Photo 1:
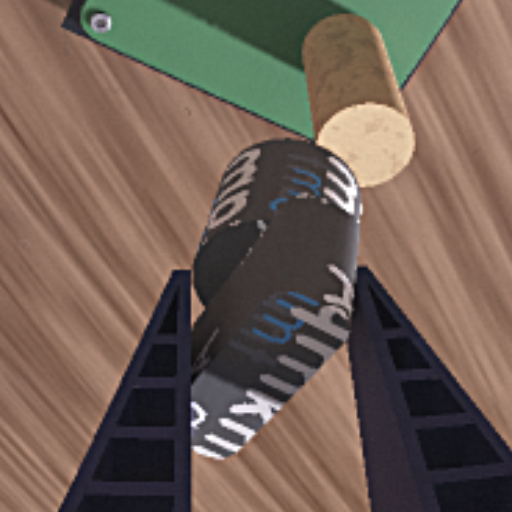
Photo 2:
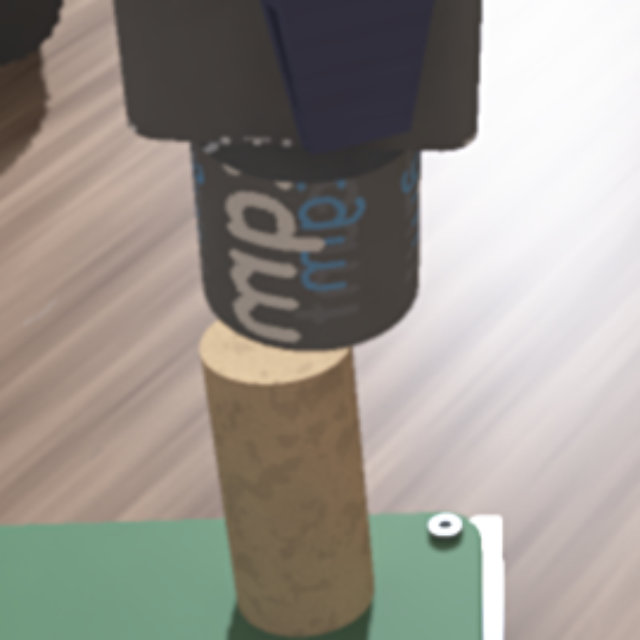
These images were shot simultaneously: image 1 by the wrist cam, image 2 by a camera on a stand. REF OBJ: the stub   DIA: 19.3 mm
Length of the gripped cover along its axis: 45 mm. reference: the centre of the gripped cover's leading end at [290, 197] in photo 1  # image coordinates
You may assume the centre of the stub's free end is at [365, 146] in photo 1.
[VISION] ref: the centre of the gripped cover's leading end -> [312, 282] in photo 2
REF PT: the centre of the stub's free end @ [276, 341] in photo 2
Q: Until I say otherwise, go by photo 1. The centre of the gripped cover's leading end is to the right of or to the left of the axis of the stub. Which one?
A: left
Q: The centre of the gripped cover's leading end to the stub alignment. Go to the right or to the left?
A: right
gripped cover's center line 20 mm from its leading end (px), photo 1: [274, 269]
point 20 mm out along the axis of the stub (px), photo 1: [379, 207]
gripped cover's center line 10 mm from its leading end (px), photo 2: [309, 214]
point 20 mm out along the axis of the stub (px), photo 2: [259, 202]
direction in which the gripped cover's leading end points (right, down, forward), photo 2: [-0.09, 0.69, 0.71]
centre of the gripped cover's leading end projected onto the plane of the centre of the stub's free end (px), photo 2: [324, 401]
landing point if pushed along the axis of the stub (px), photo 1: [286, 146]
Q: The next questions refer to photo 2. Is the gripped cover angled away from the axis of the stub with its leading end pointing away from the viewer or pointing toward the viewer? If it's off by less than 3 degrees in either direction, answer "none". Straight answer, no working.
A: away
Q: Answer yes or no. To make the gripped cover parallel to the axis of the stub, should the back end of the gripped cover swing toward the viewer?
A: no
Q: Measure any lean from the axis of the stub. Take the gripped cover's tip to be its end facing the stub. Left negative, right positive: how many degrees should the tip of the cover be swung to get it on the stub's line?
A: 3°
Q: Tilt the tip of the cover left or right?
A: Right
